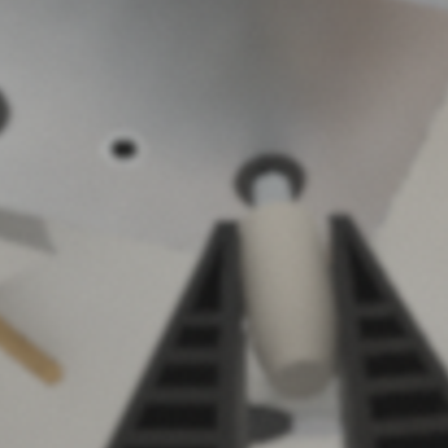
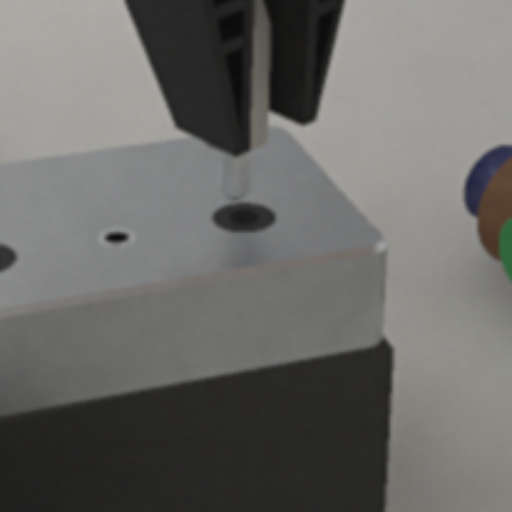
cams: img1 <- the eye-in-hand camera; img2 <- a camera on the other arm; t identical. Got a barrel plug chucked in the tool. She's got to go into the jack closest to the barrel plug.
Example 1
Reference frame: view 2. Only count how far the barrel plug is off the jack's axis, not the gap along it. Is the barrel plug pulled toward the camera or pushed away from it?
pushed
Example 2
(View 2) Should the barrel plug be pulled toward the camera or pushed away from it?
pulled
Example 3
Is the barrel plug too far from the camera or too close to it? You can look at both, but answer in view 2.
Too far from the camera, by 1.7 mm.
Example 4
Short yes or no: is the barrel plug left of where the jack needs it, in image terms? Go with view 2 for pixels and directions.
Yes
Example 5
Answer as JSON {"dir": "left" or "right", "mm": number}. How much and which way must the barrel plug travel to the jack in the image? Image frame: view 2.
{"dir": "right", "mm": 1.6}
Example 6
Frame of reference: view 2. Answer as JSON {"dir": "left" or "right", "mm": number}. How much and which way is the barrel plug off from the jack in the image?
{"dir": "left", "mm": 1.6}
